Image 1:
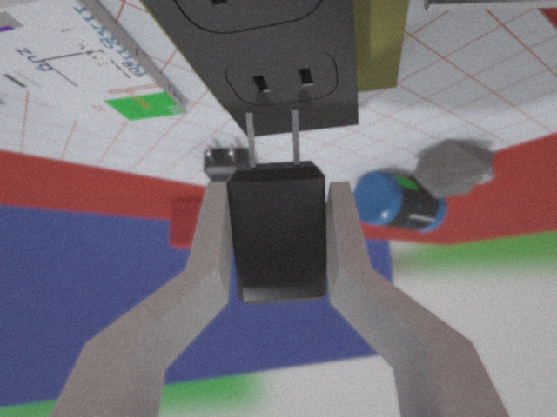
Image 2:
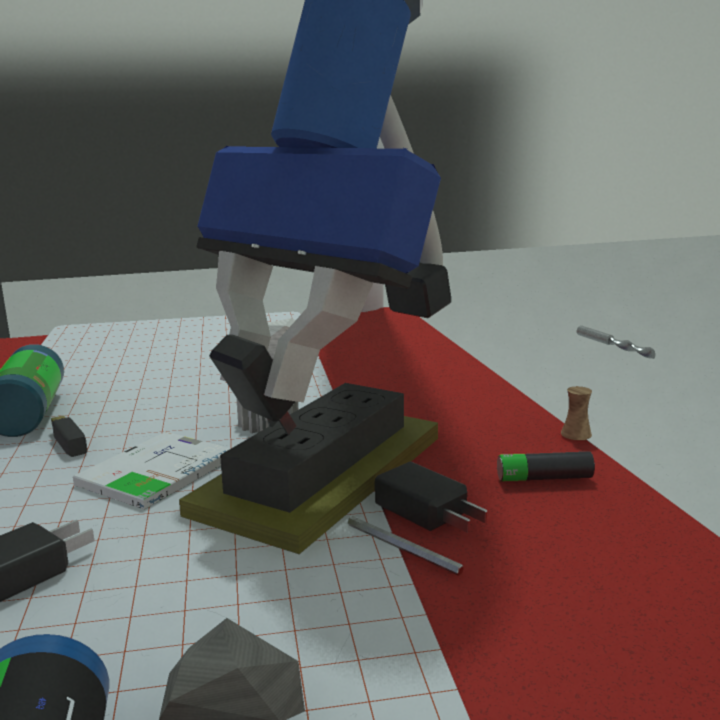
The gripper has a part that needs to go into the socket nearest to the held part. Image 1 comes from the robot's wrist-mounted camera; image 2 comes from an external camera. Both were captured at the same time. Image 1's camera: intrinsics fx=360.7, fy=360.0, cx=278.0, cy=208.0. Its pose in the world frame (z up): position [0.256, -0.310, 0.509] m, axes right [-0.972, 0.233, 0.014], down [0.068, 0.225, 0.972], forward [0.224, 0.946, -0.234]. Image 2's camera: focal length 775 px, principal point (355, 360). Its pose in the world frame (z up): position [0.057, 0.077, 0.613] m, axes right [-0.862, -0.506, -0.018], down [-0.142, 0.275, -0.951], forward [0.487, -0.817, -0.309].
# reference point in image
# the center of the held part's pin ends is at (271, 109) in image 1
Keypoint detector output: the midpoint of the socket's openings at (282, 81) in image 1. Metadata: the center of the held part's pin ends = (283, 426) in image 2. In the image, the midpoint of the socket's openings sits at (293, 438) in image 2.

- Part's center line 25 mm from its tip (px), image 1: (276, 195)
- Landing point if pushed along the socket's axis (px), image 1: (271, 88)
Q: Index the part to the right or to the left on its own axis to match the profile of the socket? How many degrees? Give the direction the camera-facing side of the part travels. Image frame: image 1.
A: Left, 13°
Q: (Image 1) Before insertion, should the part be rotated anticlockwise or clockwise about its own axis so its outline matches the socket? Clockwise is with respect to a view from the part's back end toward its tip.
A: Anticlockwise
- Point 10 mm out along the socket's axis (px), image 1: (283, 114)
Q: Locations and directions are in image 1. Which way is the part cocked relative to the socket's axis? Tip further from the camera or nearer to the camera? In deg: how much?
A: Nearer, 31°
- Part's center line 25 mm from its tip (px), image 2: (263, 394)
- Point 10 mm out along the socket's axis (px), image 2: (292, 420)
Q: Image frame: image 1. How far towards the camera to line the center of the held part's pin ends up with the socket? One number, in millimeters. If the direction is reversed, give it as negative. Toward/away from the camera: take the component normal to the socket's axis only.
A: 3.6
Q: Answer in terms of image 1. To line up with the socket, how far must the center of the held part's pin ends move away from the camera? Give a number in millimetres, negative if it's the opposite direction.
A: -3.6
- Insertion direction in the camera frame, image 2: [0.02, 0.95, 0.31]
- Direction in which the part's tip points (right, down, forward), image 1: [-0.06, -0.95, -0.29]
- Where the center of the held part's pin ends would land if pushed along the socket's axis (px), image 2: (284, 438)
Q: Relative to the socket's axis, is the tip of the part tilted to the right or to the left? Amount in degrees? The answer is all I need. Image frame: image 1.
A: Left, 2°
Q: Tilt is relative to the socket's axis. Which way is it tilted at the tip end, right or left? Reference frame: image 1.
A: left
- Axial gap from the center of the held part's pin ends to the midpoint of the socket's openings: 6.7 mm
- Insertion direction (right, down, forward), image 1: [-0.01, -0.97, 0.23]
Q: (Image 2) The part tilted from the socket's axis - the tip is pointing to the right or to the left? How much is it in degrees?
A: Right, 21°
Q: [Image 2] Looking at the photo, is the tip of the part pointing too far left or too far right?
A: It's pointing too far right.
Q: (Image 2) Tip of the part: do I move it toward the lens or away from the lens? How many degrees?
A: Toward the lens, 23°
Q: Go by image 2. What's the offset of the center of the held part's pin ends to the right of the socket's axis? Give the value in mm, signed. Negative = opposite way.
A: -4.8
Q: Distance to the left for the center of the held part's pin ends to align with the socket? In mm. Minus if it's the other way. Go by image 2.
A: -4.8
